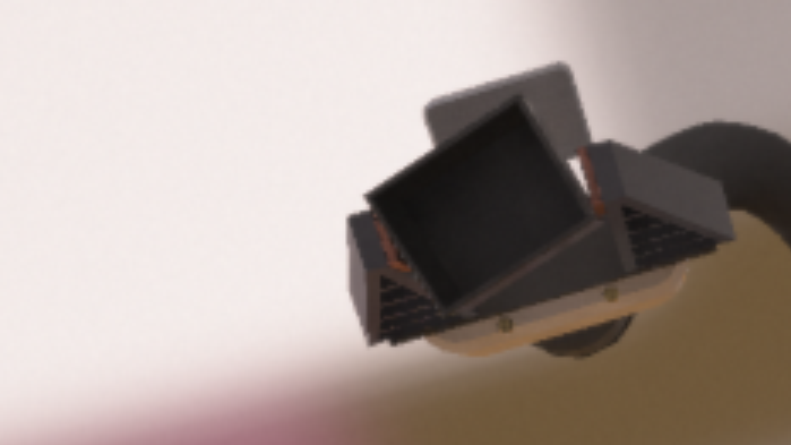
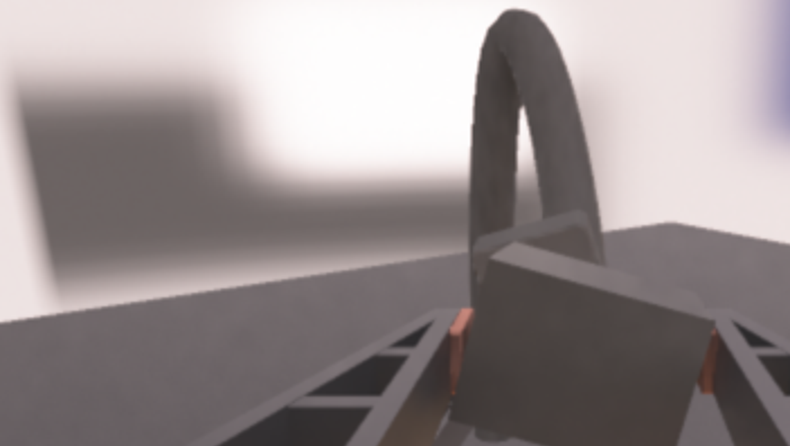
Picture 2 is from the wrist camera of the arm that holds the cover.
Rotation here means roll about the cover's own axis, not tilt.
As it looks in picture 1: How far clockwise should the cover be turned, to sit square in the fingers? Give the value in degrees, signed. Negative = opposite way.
15
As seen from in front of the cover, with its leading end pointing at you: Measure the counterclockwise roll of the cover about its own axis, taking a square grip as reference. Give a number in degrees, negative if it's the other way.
15
